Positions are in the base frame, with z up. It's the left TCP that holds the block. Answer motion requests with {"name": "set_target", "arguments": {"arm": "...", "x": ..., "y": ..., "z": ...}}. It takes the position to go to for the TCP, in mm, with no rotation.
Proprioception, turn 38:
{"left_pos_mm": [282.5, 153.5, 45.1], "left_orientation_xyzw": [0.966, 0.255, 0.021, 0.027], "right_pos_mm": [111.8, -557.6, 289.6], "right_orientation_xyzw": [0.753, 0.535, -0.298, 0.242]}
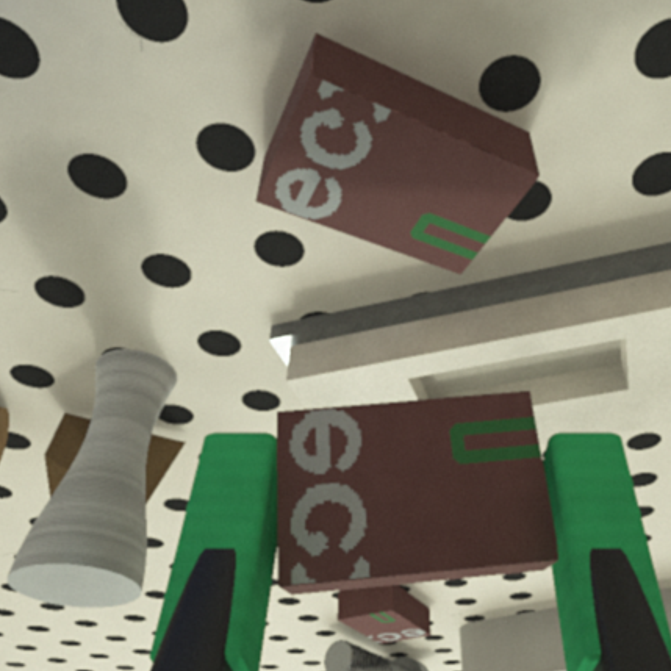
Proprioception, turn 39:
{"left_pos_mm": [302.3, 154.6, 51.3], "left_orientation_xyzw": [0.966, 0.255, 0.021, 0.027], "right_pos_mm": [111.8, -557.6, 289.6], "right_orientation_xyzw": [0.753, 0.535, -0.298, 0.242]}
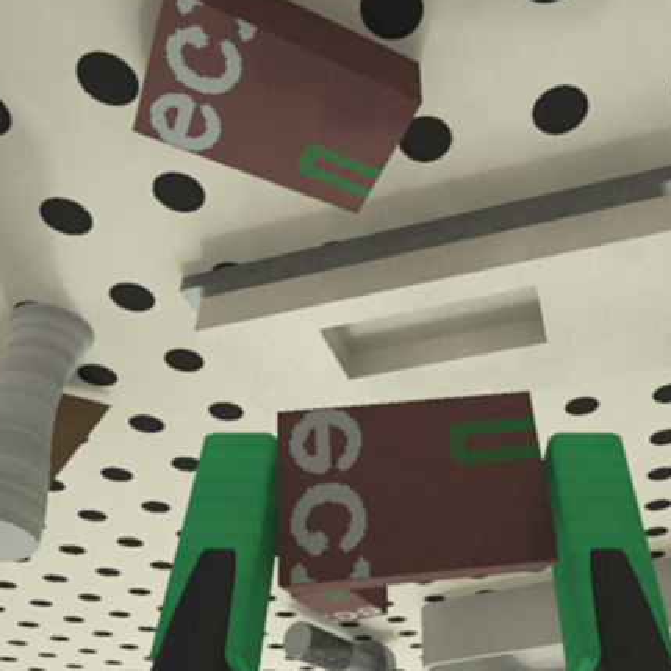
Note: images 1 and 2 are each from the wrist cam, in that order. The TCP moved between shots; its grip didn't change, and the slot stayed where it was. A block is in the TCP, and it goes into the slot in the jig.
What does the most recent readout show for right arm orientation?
[0.753, 0.535, -0.298, 0.242]
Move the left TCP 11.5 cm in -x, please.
{"name": "set_target", "arguments": {"arm": "left", "x": 187.3, "y": 154.6, "z": 51.3}}
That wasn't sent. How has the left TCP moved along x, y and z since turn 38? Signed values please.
[19.8, 1.1, 6.2]
